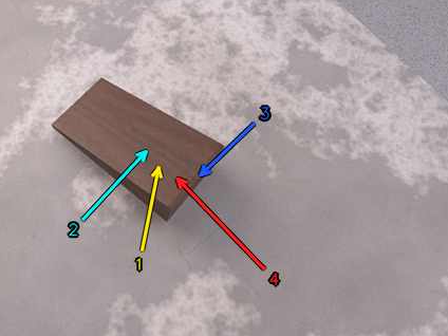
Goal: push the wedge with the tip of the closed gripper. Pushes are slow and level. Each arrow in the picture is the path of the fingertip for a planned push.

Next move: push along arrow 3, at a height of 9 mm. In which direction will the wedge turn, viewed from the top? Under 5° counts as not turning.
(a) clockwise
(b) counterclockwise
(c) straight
a
